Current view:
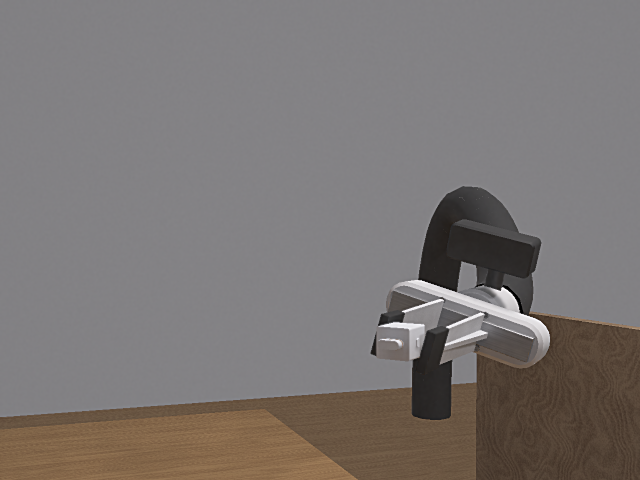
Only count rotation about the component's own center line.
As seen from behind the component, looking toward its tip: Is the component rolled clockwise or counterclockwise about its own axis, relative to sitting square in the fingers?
clockwise
